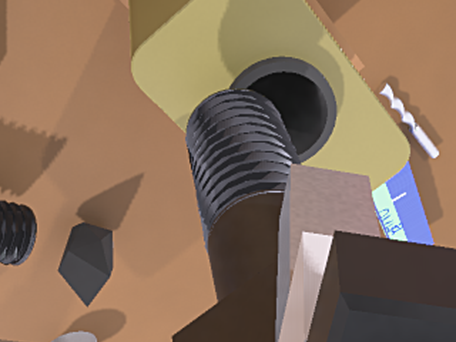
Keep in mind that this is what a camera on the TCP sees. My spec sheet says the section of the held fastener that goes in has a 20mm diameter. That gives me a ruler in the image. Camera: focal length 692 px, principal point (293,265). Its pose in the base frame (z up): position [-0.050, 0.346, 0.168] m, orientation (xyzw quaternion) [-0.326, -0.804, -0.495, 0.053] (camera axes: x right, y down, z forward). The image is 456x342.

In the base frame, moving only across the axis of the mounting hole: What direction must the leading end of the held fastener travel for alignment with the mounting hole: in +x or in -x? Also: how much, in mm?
-x, 7.9 mm
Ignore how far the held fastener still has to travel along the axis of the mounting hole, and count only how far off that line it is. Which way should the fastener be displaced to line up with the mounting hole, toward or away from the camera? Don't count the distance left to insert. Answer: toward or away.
away
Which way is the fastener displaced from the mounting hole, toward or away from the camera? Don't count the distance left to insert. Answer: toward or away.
toward
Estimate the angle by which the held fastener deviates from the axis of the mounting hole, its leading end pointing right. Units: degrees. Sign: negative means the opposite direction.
0
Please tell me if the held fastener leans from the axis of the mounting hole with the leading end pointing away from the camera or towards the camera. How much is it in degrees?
Towards, 3°
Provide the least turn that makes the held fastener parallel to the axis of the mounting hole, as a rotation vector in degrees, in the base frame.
[3, -1, 0]
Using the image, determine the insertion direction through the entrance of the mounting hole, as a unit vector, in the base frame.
[0.00, 0.38, -0.93]
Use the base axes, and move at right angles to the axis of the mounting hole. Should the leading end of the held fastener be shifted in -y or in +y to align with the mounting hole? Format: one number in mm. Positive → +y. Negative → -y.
7.2
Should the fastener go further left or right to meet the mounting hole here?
right
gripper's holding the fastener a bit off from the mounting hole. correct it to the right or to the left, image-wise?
to the right
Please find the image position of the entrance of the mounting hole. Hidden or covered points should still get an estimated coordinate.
(281,117)
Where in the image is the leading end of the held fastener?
(234,131)
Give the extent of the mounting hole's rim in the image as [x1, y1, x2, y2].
[233, 71, 327, 160]
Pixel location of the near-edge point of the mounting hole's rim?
(266,74)
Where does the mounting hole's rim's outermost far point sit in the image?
(294,157)
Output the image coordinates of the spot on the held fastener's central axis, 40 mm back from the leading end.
(272,256)
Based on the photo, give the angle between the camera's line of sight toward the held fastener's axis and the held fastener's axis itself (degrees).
30°
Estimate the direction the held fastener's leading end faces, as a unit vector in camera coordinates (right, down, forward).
[-0.21, -0.63, 0.75]
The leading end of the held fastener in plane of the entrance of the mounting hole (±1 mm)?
No
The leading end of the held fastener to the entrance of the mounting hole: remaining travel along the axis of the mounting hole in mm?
7.6 mm
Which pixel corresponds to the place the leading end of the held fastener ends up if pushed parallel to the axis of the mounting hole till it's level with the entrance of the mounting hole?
(229,115)
